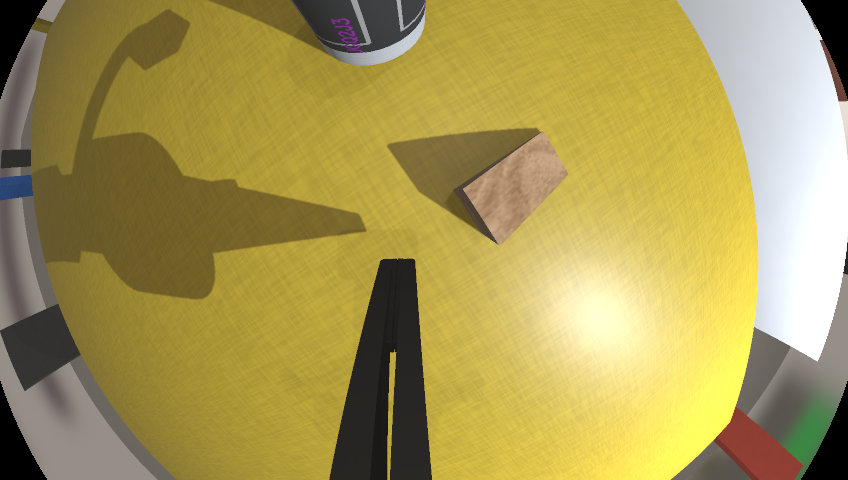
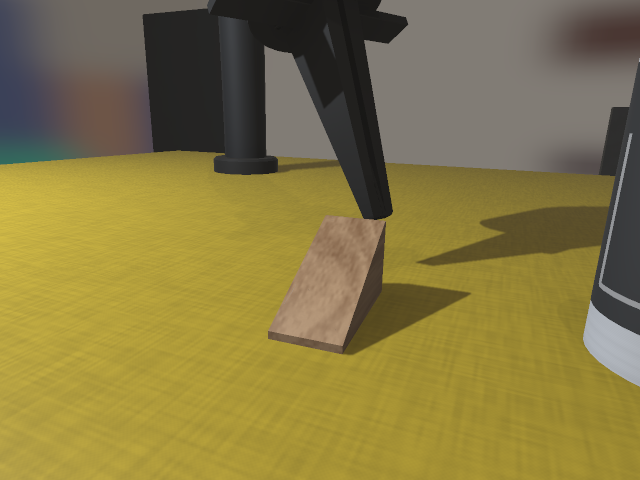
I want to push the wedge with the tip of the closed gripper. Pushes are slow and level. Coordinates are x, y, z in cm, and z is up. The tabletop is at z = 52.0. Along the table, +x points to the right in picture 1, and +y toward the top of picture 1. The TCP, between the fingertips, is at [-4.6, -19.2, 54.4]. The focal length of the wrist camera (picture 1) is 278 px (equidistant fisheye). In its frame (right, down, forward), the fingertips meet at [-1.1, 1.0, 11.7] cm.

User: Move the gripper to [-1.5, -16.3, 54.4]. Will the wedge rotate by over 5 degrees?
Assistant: Yes.

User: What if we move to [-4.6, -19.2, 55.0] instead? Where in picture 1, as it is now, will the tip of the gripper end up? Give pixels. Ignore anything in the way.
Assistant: [397, 267]

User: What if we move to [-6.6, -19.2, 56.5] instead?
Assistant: [340, 278]

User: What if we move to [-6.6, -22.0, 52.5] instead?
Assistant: [365, 306]

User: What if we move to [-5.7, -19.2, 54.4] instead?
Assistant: [373, 263]
